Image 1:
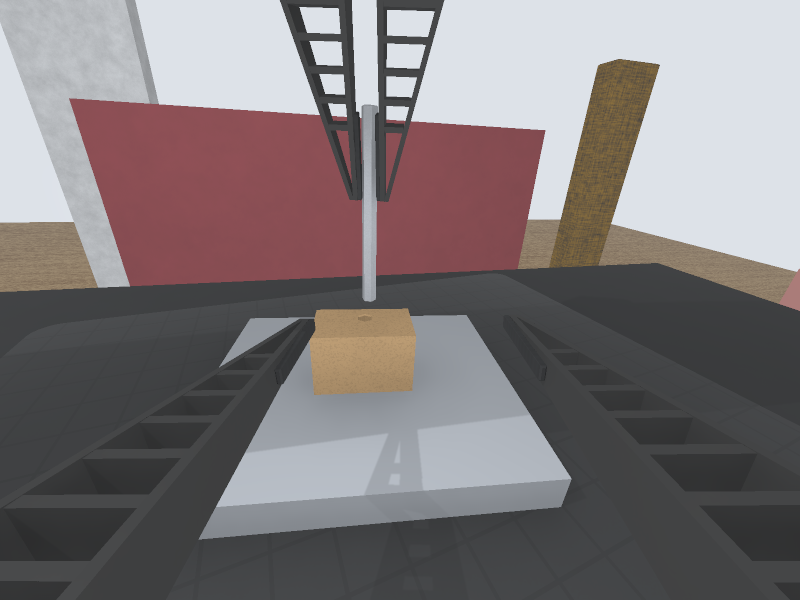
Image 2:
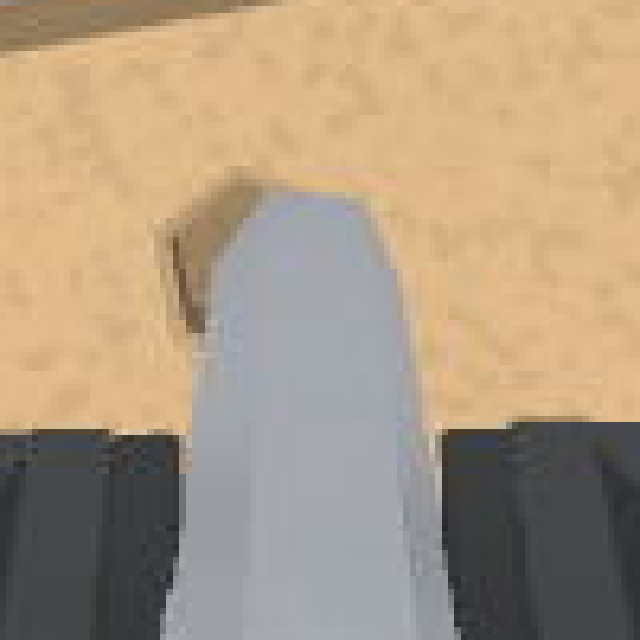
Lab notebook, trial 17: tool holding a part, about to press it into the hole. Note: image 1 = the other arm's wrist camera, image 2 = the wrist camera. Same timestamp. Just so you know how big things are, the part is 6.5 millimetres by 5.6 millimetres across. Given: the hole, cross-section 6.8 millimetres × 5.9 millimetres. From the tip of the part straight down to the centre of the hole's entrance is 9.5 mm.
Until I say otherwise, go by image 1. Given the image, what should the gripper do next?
Twist the part 13 deg clockwise, as seen from its rear end. Shift the part 2 mm to the left and 1 mm toward the viewer. Then slide it straight in.
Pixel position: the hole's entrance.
[365, 317]
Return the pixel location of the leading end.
[369, 299]
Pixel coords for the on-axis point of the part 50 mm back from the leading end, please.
[369, 191]
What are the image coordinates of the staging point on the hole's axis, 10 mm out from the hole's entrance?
[364, 299]
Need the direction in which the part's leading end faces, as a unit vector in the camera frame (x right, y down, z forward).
[-0.04, 0.91, 0.41]
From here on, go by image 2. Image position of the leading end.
[308, 274]
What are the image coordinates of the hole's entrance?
[256, 272]
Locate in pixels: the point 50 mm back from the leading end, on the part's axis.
[312, 555]
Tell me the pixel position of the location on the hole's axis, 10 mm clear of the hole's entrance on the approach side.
[253, 311]
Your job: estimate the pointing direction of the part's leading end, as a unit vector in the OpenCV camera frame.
[0.02, -0.11, 0.99]
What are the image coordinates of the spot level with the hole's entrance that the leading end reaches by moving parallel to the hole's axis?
[307, 239]
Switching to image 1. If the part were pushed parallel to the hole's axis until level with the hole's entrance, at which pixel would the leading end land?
[369, 316]
